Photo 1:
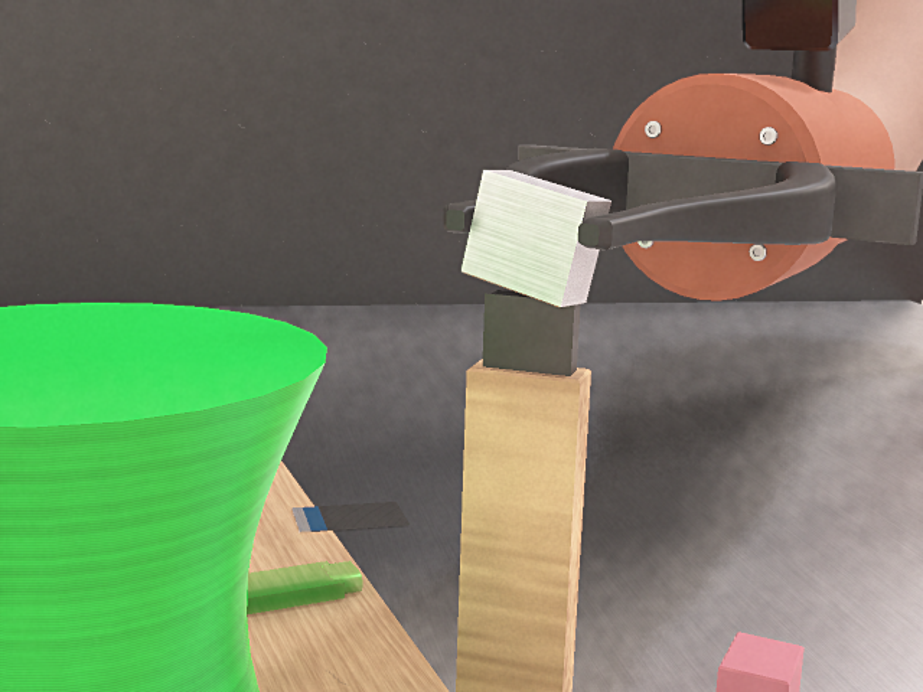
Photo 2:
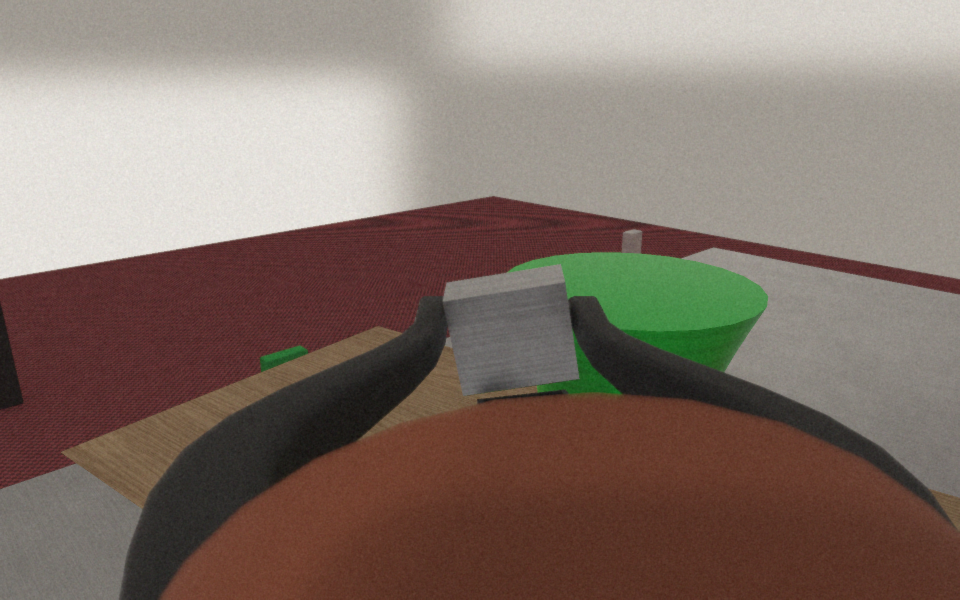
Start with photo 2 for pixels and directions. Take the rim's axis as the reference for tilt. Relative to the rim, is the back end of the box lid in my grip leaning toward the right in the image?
No
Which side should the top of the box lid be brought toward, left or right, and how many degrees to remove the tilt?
Right, 10°
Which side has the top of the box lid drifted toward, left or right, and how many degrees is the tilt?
Left, 10°
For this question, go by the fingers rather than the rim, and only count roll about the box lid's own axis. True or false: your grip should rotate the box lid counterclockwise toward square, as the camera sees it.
True
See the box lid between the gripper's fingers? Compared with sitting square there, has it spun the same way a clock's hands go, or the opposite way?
It has spun the same way as a clock's hands, by 2°.
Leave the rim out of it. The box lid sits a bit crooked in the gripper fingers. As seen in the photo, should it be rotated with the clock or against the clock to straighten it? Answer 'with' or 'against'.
against
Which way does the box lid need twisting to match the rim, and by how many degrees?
Counterclockwise, 16°
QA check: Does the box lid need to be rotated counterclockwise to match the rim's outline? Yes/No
Yes
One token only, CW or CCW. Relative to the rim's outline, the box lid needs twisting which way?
CCW
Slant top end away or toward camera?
away
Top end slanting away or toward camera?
toward
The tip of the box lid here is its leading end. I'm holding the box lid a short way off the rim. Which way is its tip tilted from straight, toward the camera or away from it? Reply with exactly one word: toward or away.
away
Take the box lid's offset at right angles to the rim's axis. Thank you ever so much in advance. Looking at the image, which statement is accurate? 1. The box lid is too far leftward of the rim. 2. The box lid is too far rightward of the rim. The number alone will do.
1
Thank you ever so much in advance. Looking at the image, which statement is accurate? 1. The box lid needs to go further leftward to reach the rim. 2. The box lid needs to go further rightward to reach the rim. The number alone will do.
2
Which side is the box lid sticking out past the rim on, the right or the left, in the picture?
left
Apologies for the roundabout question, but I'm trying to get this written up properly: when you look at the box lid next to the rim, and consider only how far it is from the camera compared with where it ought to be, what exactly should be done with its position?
Move it closer to the camera
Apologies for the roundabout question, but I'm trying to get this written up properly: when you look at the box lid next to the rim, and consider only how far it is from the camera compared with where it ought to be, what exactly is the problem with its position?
It's too far from the camera
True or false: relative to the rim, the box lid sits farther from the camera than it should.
True
